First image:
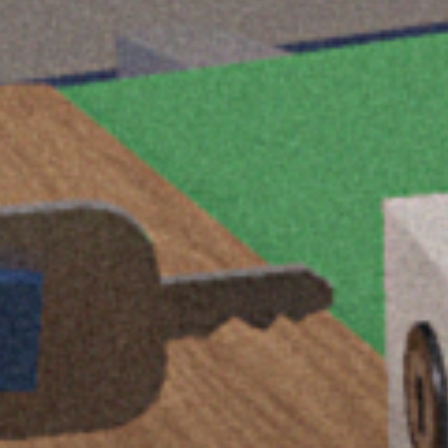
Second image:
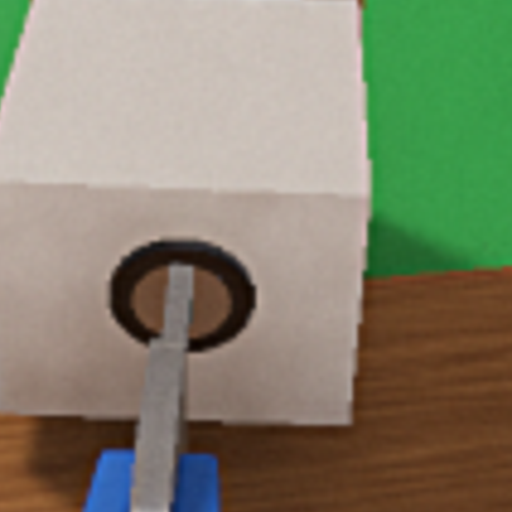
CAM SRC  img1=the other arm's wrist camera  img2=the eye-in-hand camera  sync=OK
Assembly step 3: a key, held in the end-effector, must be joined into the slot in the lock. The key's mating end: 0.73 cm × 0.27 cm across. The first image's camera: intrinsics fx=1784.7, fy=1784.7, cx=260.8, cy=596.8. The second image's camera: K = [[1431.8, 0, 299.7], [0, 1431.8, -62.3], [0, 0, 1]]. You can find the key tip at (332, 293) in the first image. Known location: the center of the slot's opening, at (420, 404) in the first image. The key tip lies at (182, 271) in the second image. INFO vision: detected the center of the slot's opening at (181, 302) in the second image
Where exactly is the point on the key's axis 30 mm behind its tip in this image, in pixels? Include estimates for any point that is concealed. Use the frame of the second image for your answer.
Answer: (162, 470)

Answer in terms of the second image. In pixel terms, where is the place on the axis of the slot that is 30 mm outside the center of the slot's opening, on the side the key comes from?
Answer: (162, 486)

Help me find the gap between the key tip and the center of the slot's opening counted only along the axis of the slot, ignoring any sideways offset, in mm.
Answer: 10.6 mm

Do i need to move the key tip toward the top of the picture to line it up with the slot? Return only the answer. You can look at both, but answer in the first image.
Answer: no

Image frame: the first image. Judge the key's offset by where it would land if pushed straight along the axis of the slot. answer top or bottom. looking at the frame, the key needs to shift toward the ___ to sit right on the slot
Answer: bottom

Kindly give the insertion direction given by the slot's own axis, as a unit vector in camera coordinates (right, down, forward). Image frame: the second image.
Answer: [0.00, -0.50, 0.87]

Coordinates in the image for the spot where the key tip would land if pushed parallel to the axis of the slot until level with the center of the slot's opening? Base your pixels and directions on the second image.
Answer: (188, 214)

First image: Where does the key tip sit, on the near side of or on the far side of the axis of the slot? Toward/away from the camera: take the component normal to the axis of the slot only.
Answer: near side

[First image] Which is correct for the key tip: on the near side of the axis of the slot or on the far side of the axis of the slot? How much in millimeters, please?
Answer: near side, 6.1 mm

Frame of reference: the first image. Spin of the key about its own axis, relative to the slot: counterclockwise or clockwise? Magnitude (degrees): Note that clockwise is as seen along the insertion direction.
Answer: clockwise, 0.3°

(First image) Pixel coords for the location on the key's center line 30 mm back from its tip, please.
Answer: (77, 319)

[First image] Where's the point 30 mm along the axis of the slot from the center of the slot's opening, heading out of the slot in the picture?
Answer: (178, 430)

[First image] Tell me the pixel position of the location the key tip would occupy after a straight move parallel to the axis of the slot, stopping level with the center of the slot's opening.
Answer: (420, 284)

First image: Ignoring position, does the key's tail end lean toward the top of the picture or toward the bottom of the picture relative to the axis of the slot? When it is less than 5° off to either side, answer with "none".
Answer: none
